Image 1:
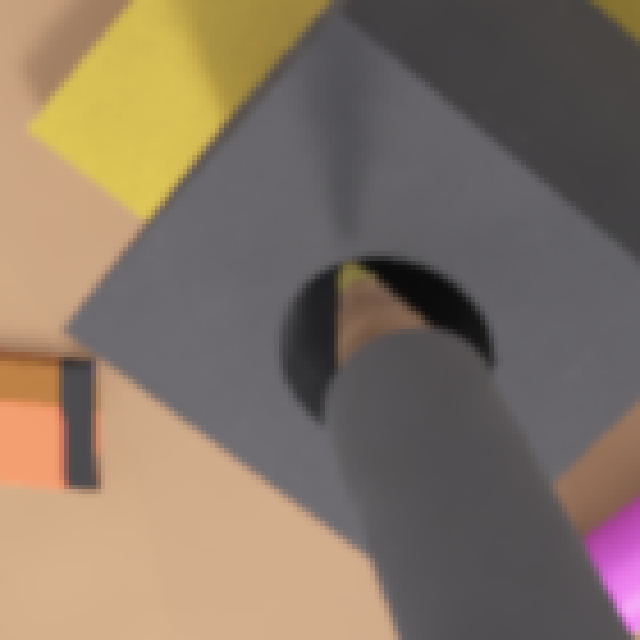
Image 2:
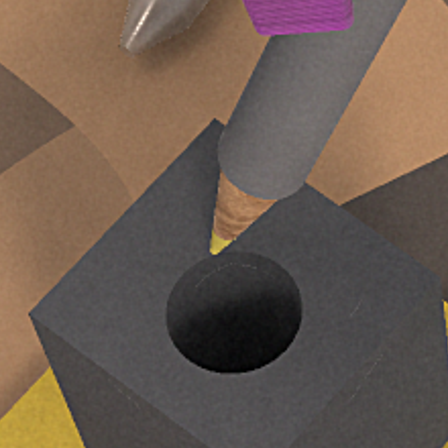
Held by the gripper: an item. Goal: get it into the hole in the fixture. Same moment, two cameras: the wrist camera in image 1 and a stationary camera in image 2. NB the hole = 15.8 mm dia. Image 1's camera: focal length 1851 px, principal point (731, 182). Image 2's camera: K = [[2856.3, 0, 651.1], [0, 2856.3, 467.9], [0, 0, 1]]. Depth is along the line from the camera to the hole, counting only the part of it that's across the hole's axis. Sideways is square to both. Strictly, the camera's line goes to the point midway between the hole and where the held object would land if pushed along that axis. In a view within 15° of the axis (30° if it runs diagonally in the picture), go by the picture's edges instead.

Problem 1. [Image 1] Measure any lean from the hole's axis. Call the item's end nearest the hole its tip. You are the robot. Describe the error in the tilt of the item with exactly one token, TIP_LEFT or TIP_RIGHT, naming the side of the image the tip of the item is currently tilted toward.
TIP_LEFT

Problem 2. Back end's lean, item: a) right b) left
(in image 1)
a

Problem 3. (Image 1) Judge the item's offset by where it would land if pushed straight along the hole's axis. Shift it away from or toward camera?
Away

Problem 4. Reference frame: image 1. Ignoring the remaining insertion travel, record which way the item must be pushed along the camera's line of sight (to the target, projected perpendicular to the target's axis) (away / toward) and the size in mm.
Away, 5.9 mm

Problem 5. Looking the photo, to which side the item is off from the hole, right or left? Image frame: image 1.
Left

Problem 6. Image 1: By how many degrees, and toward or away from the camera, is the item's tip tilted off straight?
10 degrees, away from the camera.

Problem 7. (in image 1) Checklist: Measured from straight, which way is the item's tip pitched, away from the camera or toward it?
The tip is pitched 10° away from the camera.
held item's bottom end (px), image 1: (349, 269)
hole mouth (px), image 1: (386, 354)
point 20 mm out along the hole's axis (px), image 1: (326, 502)
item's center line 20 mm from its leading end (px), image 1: (404, 394)
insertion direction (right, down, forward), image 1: [0.02, -0.37, 0.93]
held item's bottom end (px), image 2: (214, 250)
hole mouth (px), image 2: (234, 312)
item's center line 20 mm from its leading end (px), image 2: (259, 165)
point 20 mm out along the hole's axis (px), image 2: (212, 230)
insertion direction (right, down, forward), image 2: [-0.01, 0.39, 0.92]
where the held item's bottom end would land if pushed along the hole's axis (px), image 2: (215, 256)
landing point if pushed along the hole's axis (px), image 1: (353, 261)

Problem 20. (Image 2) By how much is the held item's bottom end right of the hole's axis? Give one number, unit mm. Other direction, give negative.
-0.3

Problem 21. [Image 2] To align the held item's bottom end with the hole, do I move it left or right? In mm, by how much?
0.3 mm right

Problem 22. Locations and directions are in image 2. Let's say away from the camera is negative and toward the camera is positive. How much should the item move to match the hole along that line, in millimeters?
+7.7 mm
